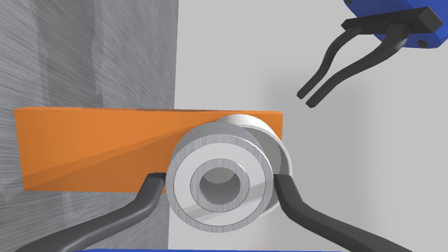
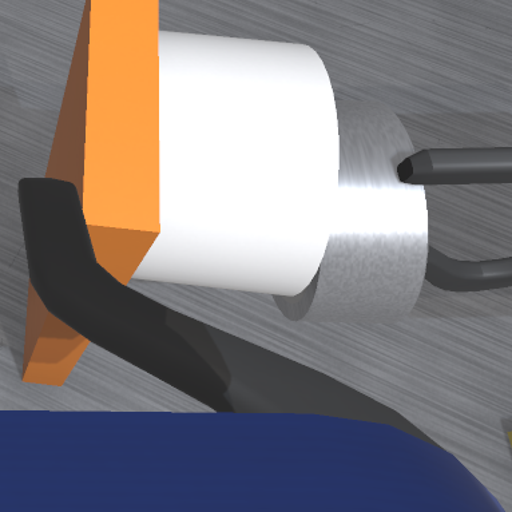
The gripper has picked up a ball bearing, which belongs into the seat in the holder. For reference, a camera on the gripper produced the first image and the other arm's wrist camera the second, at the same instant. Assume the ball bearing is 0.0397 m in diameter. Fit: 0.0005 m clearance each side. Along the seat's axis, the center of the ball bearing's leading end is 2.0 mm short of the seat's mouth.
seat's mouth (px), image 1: [241, 174]
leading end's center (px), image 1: [218, 167]
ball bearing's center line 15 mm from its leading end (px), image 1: [219, 184]
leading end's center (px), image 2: [284, 207]
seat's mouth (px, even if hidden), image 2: [289, 167]
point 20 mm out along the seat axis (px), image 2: [405, 179]
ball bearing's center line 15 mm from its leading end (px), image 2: [368, 209]
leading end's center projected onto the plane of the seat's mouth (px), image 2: [273, 206]
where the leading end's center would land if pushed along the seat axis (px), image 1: [218, 165]
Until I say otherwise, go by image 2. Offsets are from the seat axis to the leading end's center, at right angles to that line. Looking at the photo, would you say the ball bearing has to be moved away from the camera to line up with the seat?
No
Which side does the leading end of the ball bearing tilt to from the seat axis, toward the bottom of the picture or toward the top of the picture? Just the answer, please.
down
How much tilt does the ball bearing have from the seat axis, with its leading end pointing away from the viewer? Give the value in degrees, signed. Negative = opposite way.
1
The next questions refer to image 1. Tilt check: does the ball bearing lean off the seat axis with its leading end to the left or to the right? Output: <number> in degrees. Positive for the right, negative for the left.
-3
